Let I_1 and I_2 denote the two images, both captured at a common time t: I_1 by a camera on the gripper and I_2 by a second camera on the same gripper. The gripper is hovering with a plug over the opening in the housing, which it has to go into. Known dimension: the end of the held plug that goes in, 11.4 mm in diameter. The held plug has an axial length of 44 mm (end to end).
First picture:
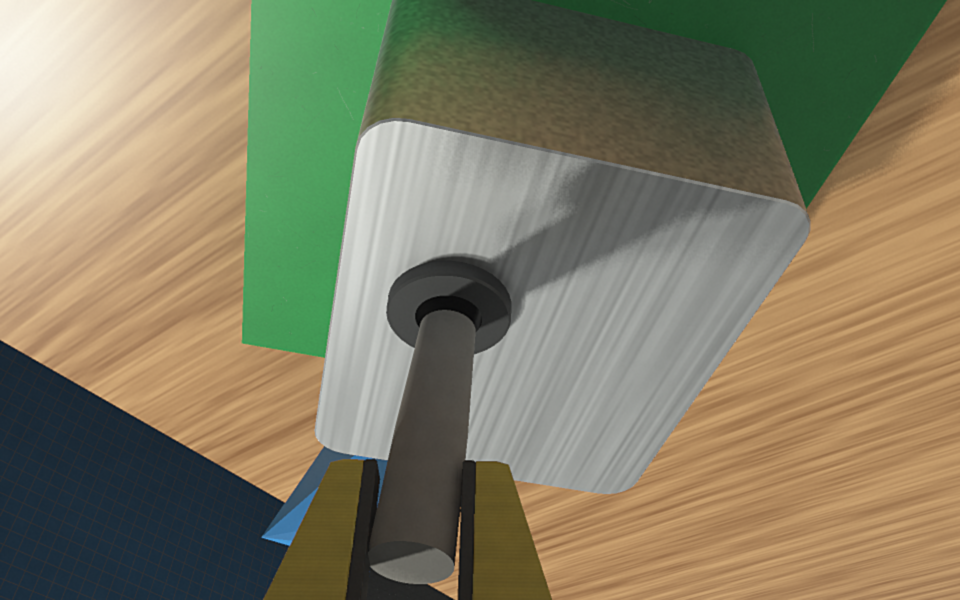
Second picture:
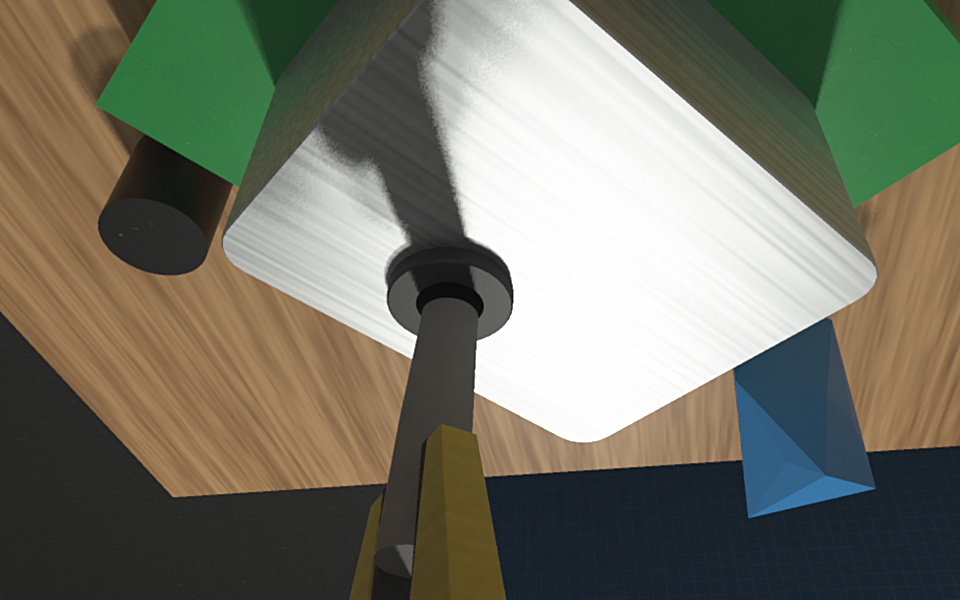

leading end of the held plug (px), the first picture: [447, 329]
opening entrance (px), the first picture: [448, 318]
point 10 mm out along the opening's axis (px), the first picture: [444, 362]
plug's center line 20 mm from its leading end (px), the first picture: [432, 422]
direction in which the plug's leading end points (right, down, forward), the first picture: [0.08, -0.70, 0.71]
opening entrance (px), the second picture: [449, 305]
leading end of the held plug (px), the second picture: [450, 316]
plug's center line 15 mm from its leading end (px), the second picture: [440, 389]
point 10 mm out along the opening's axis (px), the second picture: [446, 350]
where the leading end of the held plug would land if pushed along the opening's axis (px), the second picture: [451, 305]
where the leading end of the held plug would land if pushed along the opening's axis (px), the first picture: [448, 319]

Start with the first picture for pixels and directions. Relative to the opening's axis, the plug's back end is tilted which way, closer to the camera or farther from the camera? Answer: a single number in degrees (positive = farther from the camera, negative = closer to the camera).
-1

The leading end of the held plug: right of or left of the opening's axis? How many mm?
0 mm

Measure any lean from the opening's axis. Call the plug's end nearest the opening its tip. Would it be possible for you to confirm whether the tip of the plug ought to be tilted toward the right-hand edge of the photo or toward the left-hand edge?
It ought to be tilted toward the left-hand edge.

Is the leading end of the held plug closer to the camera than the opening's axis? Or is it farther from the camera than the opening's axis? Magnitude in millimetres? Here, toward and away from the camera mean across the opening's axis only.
0 mm
